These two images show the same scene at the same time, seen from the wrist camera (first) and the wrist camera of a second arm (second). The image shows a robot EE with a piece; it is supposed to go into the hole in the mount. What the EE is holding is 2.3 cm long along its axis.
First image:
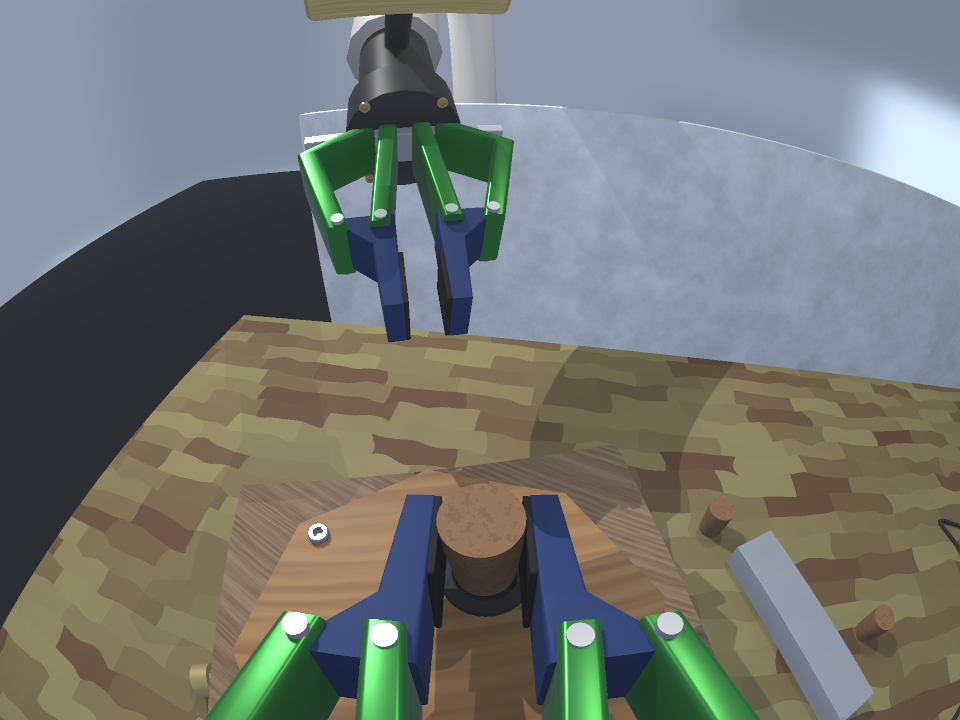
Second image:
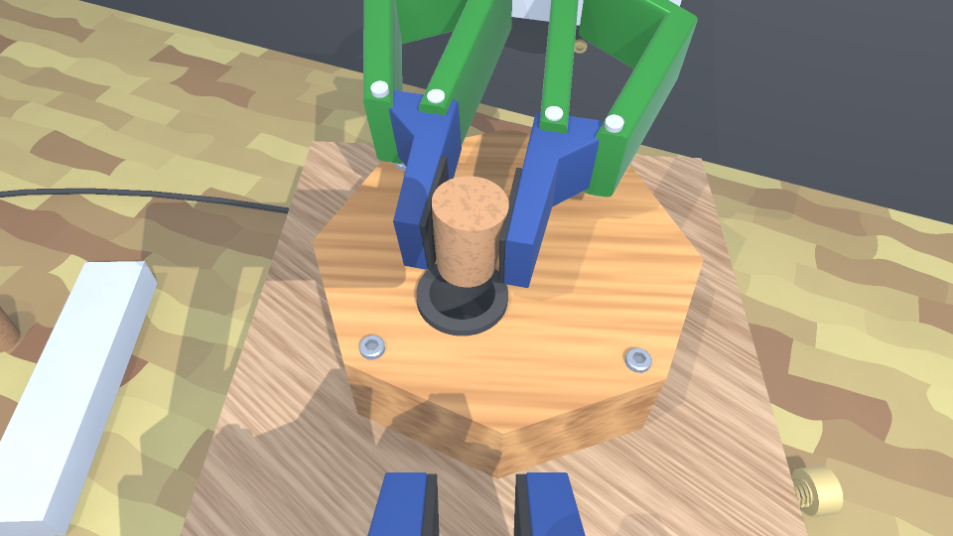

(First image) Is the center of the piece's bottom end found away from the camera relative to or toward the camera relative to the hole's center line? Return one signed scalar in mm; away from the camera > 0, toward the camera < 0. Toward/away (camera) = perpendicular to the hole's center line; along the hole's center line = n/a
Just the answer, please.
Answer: -3
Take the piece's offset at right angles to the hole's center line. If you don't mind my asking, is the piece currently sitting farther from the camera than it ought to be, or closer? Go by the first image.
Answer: closer
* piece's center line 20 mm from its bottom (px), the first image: (481, 525)
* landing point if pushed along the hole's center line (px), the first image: (484, 581)
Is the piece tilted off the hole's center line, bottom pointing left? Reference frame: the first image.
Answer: no
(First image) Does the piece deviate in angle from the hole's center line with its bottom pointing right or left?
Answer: right
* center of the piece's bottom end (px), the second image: (466, 264)
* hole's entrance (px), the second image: (462, 292)
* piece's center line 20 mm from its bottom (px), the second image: (469, 210)
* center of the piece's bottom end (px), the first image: (485, 567)
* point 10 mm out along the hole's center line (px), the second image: (462, 268)
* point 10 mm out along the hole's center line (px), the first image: (486, 552)
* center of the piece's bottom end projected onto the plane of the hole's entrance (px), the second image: (466, 283)
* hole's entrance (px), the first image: (485, 570)
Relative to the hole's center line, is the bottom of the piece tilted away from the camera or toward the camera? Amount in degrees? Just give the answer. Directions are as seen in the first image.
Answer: 0°
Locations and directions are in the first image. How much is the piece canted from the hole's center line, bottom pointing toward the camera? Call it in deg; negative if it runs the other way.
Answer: 0
